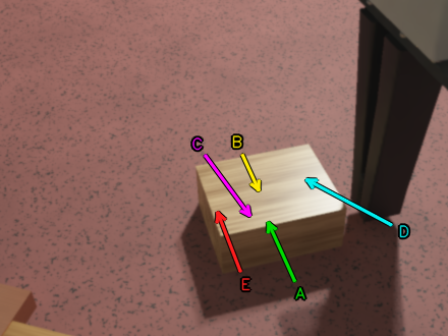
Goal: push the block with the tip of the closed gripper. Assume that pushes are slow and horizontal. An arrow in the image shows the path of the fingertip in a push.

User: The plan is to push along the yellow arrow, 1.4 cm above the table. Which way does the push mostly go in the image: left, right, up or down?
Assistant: down

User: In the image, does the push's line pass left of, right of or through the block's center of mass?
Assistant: Through it

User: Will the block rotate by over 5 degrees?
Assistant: No
